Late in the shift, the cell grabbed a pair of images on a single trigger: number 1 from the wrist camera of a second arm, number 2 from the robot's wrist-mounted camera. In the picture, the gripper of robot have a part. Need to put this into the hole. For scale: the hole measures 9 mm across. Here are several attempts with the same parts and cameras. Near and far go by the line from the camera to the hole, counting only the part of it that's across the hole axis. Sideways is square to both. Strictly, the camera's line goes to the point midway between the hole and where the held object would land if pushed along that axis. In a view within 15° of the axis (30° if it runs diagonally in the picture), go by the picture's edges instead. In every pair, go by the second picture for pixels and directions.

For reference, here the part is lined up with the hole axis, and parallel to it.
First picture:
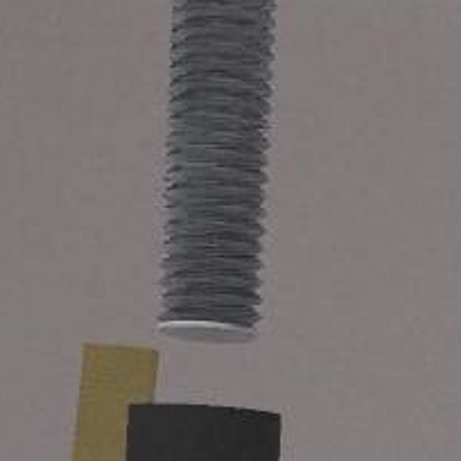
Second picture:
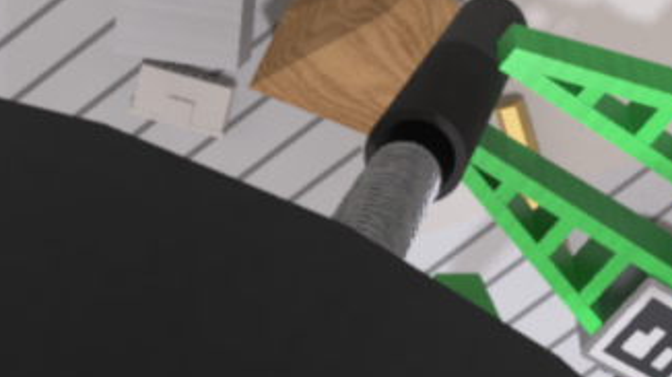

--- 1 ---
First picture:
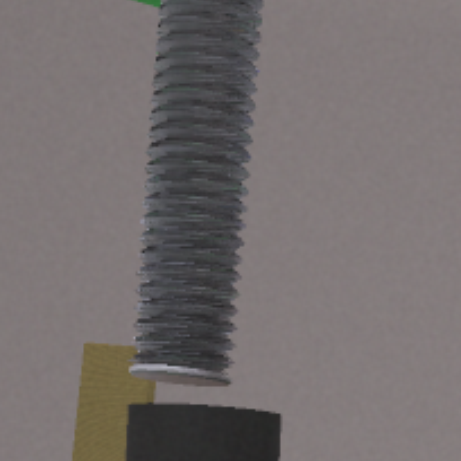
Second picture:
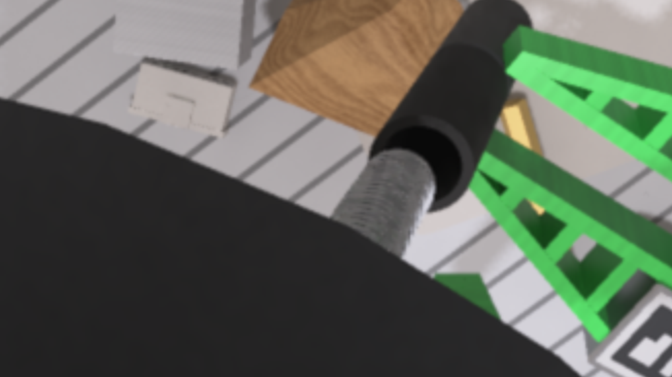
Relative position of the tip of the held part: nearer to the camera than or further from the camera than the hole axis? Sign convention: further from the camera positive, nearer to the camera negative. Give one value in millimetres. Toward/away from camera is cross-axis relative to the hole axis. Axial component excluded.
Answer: 2.1
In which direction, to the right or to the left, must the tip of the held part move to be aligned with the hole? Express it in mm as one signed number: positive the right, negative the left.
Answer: 1.1
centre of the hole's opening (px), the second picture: [421, 164]

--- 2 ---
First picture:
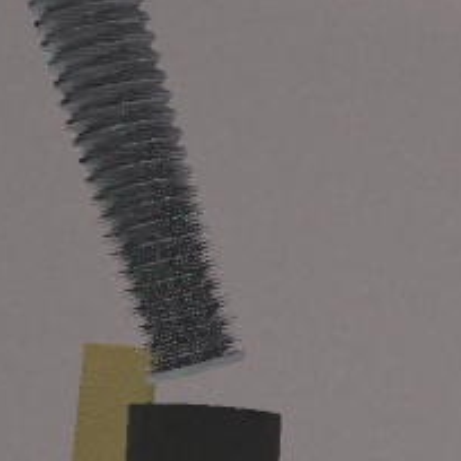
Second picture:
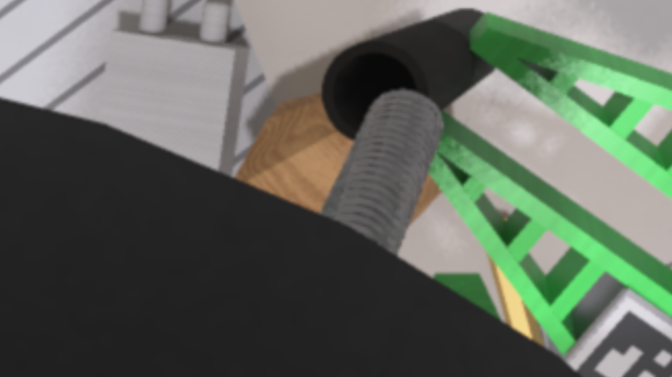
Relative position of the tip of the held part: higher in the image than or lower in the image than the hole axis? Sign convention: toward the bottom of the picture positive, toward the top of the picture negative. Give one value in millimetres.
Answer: 2.6
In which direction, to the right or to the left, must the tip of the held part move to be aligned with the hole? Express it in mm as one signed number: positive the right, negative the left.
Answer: -3.8
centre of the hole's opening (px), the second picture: [375, 94]
